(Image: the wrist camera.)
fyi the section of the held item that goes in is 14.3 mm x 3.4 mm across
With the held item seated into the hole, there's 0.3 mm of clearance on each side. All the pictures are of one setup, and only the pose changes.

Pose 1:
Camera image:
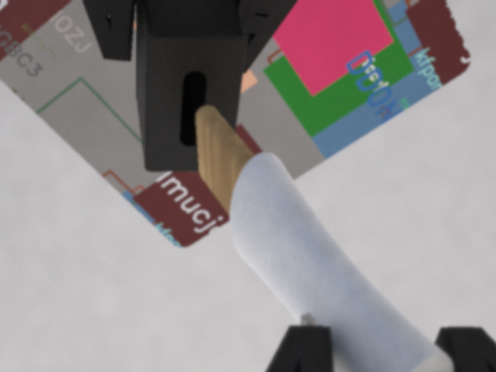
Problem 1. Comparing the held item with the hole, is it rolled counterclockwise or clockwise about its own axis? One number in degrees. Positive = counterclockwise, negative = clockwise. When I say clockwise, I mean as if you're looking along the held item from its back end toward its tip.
7
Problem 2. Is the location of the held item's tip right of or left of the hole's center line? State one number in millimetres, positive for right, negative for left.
1.2
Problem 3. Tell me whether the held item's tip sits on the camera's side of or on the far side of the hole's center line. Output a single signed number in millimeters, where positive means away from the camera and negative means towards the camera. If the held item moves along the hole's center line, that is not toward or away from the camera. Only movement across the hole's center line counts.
1.1
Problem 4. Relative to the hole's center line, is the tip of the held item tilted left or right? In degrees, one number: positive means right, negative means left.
-18
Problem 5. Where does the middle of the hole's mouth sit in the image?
[192, 110]
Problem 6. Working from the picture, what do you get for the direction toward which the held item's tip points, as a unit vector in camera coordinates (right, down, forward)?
[-0.45, -0.70, 0.55]

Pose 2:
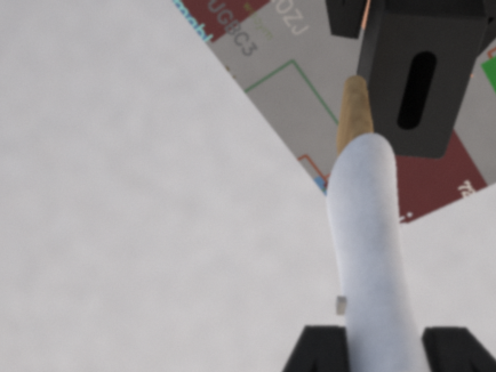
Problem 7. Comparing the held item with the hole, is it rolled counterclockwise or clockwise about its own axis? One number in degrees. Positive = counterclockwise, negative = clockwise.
1
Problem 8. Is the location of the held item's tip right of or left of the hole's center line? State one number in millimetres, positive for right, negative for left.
-10.7
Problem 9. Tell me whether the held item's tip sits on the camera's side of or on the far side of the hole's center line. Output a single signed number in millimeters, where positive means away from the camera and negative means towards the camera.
0.8
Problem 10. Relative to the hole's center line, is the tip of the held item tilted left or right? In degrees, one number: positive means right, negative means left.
-5
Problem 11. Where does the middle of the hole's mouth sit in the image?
[416, 92]
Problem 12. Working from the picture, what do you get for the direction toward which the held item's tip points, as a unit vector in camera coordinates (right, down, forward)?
[0.01, -0.82, 0.58]

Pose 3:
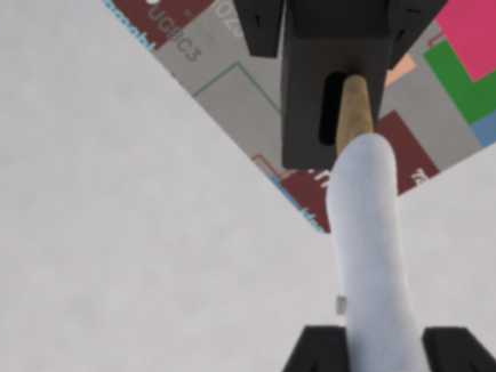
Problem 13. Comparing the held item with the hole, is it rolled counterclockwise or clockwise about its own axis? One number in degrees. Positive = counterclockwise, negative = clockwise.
0
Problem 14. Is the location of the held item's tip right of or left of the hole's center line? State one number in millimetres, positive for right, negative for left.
2.8
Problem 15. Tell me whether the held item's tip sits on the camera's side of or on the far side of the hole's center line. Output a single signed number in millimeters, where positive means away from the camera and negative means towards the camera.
-0.3
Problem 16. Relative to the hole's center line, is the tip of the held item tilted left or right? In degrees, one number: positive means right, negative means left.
-1
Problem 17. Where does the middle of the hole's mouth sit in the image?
[333, 110]
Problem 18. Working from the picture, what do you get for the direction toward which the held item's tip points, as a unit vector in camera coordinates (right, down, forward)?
[0.01, -0.82, 0.58]

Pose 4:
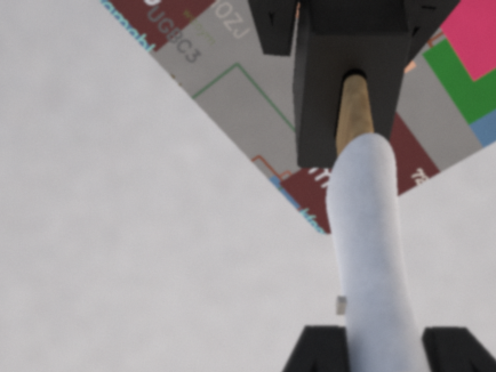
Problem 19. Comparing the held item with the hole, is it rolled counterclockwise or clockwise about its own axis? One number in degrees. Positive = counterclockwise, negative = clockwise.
0
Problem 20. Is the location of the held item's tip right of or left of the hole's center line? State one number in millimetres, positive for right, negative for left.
0.0
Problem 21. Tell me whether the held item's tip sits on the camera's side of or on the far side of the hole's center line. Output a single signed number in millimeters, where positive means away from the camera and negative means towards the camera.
0.0
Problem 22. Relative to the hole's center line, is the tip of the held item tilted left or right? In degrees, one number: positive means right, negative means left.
0
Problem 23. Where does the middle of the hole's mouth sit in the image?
[349, 108]
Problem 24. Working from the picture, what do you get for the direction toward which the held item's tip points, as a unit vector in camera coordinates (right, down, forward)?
[0.01, -0.82, 0.58]

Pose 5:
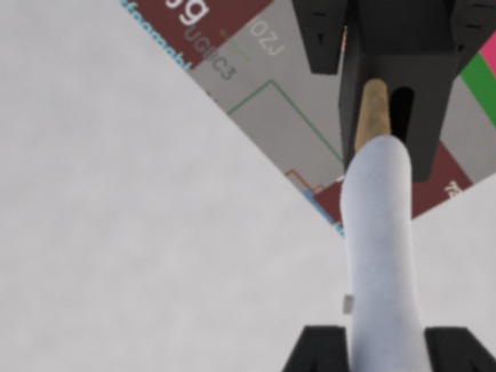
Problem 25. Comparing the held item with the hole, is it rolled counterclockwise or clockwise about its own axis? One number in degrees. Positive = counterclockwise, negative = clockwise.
-2
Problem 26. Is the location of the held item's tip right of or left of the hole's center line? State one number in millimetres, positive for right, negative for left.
-4.3
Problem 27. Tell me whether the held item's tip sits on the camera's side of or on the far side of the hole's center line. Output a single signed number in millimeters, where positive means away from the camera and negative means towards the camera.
-4.9
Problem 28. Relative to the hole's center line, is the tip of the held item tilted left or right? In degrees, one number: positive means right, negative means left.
2
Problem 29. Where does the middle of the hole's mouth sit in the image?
[397, 124]
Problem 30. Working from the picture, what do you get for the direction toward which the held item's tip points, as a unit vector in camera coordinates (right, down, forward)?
[0.07, -0.81, 0.59]

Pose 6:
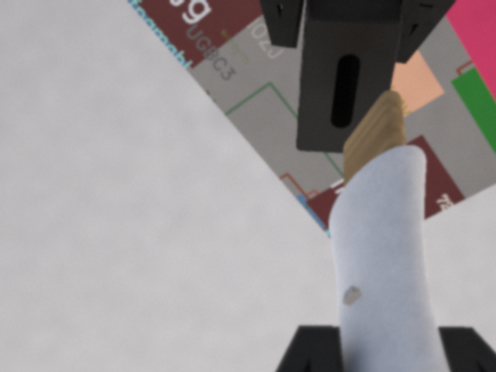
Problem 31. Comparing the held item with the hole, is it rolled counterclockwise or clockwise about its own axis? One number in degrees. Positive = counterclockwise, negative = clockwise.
-26
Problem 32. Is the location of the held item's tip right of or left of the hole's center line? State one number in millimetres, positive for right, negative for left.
4.3
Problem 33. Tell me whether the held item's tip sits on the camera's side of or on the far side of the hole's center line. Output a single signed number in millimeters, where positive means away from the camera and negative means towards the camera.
-0.4
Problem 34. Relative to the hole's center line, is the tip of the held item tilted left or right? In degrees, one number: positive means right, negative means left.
0
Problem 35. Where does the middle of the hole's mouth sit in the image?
[345, 92]
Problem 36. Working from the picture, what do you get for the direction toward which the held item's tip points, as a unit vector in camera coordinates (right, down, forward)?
[0.08, -0.79, 0.61]

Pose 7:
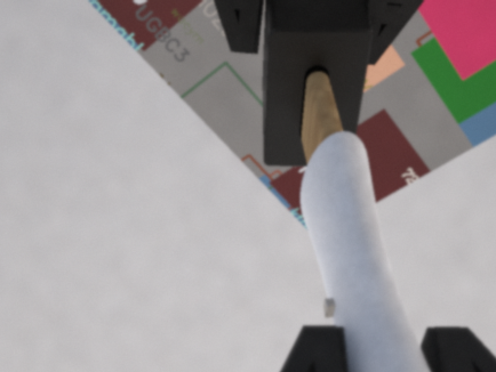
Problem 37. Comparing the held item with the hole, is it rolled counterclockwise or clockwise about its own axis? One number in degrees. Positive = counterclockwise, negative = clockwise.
0
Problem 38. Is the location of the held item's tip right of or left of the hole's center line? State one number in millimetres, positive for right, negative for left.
0.0
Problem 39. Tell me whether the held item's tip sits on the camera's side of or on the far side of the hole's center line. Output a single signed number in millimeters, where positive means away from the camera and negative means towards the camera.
-0.2
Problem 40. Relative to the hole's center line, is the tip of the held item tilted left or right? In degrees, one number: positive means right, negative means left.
-6
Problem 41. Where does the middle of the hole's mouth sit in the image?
[313, 105]
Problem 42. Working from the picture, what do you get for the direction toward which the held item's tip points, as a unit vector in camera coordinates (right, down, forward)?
[-0.10, -0.82, 0.56]

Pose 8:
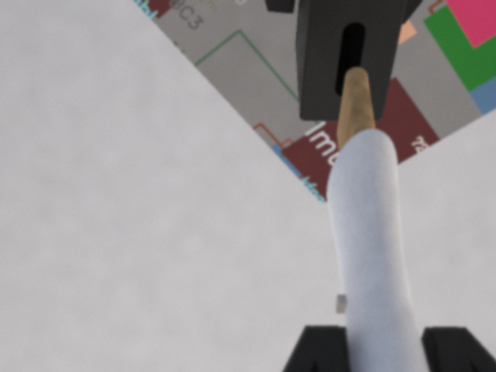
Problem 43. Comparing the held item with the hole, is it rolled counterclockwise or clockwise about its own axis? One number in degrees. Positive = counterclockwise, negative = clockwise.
0
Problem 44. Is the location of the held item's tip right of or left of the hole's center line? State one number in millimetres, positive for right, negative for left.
-0.6
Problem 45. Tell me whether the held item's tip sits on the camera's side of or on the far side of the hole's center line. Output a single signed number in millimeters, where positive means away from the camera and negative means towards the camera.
-1.5
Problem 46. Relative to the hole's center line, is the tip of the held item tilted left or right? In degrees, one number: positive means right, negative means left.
0
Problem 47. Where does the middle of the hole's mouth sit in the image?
[349, 61]
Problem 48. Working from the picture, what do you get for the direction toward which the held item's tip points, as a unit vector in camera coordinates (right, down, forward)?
[0.01, -0.84, 0.55]
